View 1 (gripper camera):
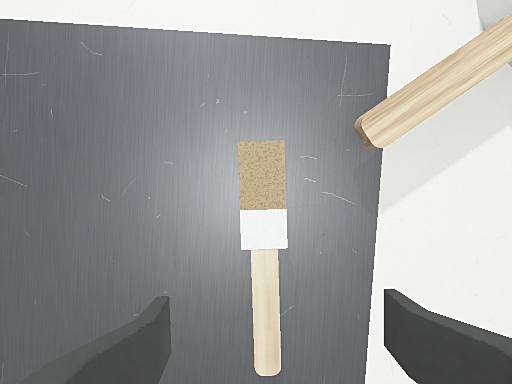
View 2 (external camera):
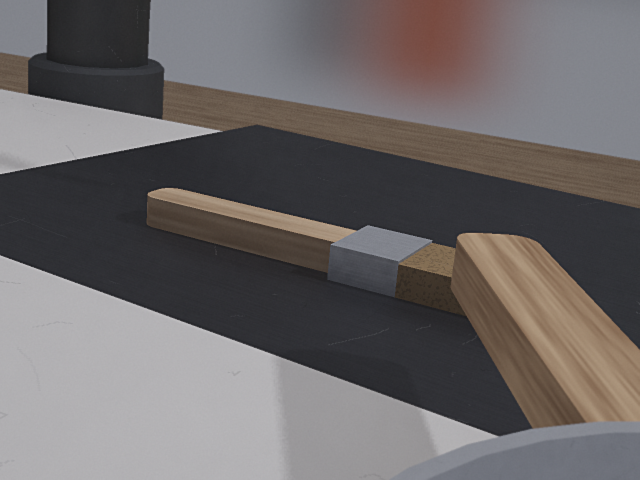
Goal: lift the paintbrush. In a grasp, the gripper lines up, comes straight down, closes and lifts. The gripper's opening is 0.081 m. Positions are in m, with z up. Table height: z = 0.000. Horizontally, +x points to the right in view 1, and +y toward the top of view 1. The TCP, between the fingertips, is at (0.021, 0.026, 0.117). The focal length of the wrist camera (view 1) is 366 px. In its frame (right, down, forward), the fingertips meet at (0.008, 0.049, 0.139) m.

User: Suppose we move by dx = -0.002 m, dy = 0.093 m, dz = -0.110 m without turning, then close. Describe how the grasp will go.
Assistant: The fingers miss it, and close on air.

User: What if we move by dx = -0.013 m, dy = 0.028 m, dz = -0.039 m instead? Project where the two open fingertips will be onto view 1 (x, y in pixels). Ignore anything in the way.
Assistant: (160, 234) and (328, 229)

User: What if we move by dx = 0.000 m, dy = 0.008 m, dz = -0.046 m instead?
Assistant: (189, 271) and (350, 266)
